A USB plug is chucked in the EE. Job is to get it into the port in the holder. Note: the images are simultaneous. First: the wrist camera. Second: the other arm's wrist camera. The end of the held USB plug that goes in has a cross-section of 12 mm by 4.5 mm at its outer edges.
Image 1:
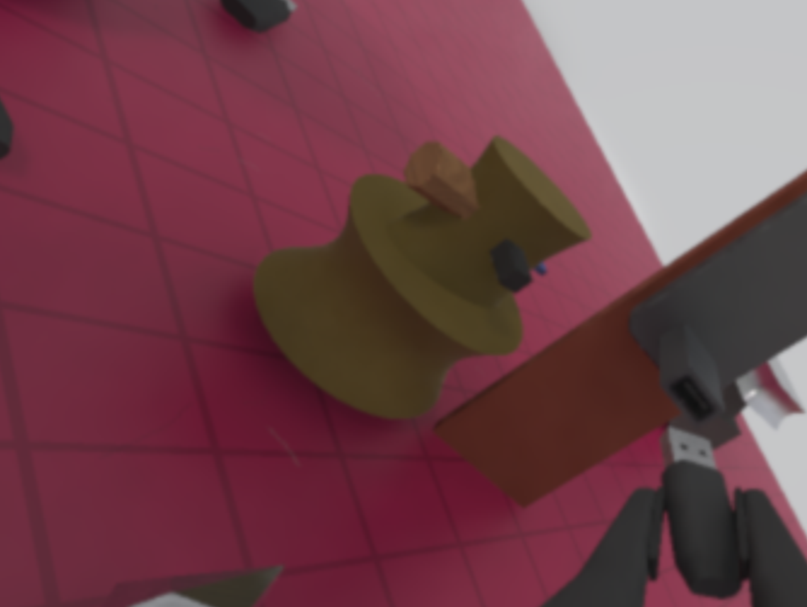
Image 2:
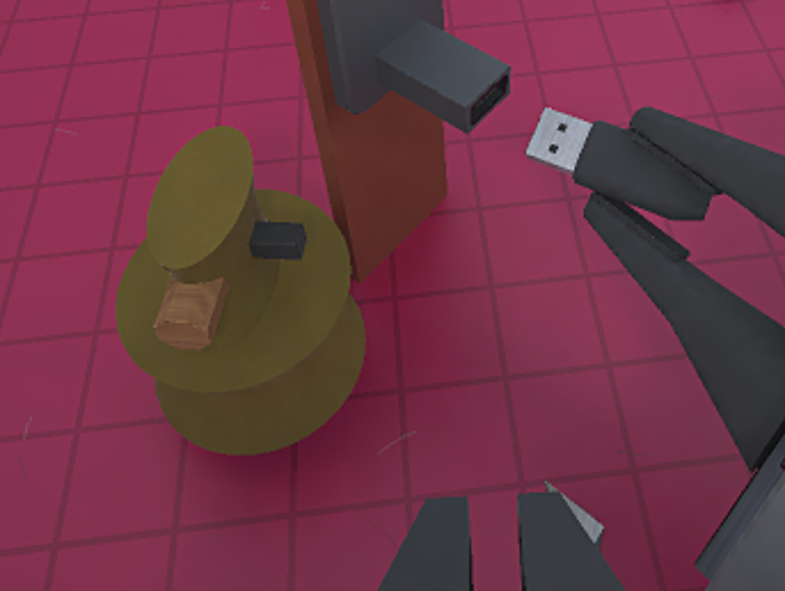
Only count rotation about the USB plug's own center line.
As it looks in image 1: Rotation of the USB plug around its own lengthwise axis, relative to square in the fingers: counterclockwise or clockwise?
Clockwise
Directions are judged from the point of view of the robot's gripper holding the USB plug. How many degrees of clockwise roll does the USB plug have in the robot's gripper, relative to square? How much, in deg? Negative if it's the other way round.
33
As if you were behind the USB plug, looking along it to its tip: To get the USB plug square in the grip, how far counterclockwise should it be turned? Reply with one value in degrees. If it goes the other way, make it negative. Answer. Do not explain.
33
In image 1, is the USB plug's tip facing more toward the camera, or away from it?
Away
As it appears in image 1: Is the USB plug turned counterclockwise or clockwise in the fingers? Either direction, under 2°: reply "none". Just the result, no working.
Clockwise
